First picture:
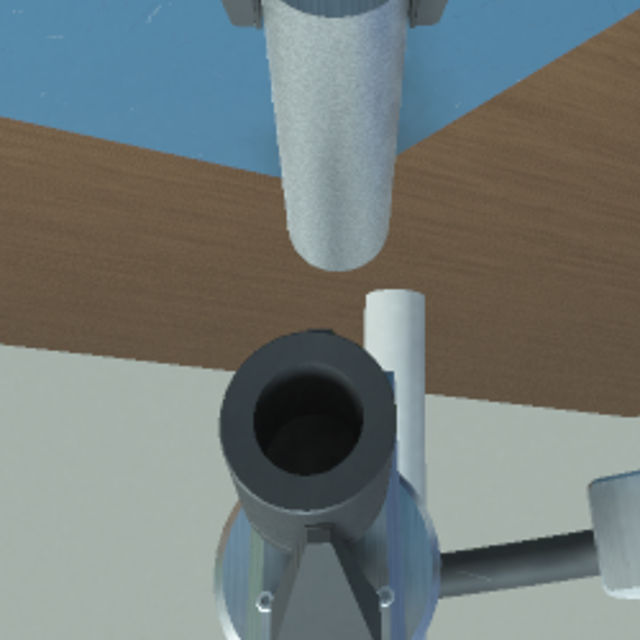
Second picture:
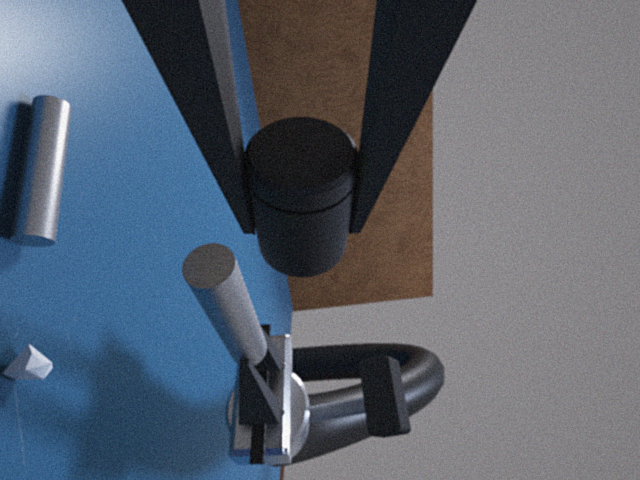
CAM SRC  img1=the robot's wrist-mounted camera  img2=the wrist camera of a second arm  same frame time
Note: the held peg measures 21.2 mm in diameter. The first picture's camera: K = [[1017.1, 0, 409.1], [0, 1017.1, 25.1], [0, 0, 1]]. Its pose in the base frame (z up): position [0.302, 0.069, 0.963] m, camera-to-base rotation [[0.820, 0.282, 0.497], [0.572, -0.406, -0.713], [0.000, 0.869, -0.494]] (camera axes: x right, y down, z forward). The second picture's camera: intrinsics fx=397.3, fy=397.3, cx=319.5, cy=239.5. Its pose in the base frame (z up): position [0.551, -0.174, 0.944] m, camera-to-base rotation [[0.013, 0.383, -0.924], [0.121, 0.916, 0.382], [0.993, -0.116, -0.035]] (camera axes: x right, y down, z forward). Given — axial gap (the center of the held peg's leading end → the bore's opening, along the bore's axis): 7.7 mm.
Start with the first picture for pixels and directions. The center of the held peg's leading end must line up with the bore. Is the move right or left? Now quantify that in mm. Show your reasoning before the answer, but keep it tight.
Tip at (338, 222), bore at (308, 417)
Gap along the axis ≈ 7.7 mm
Pushed straight in, it lands at (338, 238)
Its miss has a component of 37.5 px right
Scale that way ≈ 4.88 px/mm
Offset = 37.5 / 4.88 = 7.7 mm
So: left, 7.7 mm
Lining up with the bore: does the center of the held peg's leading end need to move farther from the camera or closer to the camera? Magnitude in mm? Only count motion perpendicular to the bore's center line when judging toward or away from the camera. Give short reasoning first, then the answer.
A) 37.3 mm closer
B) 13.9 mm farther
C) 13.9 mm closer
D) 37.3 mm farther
The first picture: tip at (338, 222), bore at (308, 417)
The second picture: tip at (208, 264), bore at (302, 240)
Let g be the gap along the axis, d the offset away from the first picture's camera, and s the offset to the right in the first picture
s ≈ 7.7 mm
In the first picture it looks 37.3 mm out along the axis: 0.27 g + 0.96 d - 0.06 s = 37.3
In the second picture it looks 9.4 mm out along the axis: 0.59 g - 0.03 d + 0.81 s = 9.4
Solving: g = 7.3 mm, d = 37.3 mm
So: A
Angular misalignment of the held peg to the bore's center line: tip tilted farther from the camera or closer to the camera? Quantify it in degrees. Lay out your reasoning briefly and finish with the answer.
If it were straight, the held peg would be seen about 26° from end-on
It's seen about 23° from end-on
Its rear end leans 26 - 23 = 3° closer to the camera, so its tip points farther from the camera
So: farther, 3°
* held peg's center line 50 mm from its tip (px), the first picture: (337, 107)
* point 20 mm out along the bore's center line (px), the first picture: (305, 384)
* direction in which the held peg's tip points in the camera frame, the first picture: [-0.05, 0.55, 0.83]
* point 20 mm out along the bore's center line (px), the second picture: (302, 267)
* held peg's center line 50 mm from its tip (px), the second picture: (234, 318)
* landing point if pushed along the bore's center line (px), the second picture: (204, 254)
